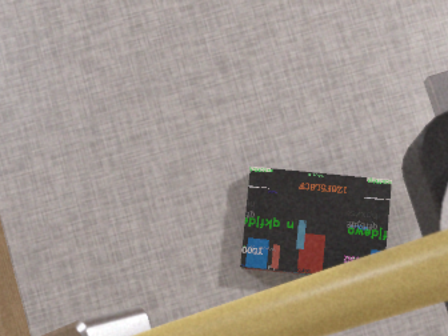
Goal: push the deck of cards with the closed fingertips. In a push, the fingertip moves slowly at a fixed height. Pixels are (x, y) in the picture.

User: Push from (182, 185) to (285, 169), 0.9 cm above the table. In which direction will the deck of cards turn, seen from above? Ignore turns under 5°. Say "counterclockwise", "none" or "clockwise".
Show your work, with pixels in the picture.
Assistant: In the picture, it goes mostly right.
The center of mass is at (315, 224).
The push's line passes above the center of mass.
Pushing right, above the center of mass, turns it clockwise.
Answer: clockwise
